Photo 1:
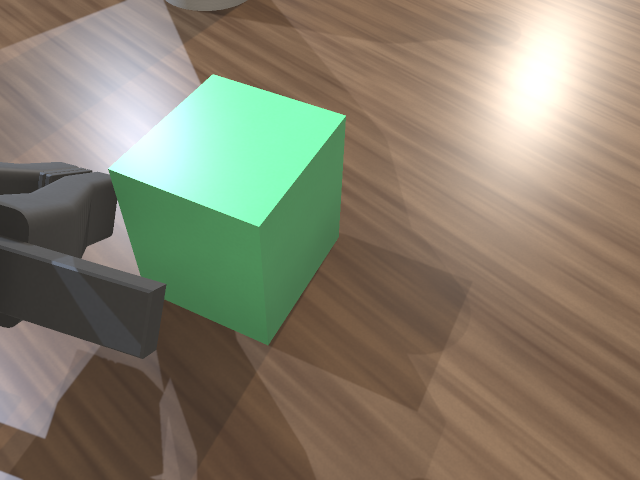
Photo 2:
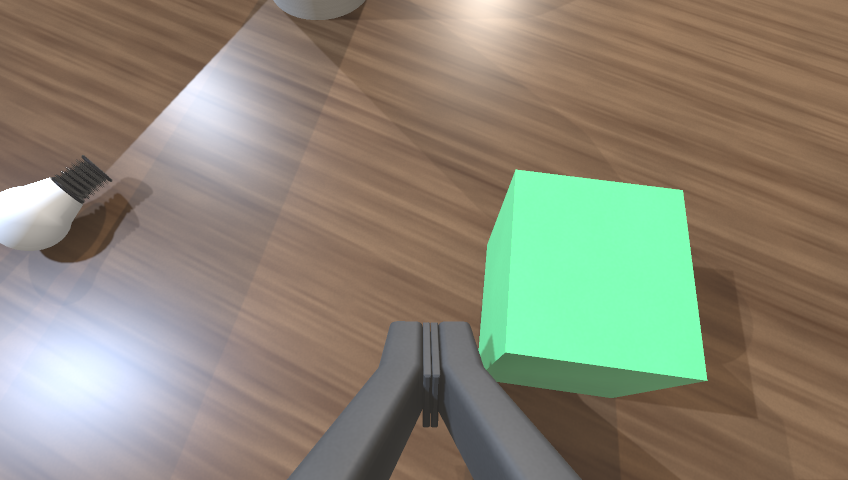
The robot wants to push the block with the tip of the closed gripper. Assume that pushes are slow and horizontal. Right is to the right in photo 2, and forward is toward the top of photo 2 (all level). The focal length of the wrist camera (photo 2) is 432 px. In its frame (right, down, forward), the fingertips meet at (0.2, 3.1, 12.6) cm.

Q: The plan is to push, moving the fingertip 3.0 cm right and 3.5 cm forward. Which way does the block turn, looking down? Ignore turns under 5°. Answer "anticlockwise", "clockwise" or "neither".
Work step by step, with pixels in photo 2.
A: The push goes from (429, 347) to (520, 237).
In photo 2, it goes mostly up.
The center of mass is at (568, 294). Projected to the push's height, it's at (573, 289).
The push's line passes left of the center of mass.
Pushing up, left of the center of mass, turns it clockwise.
Answer: clockwise
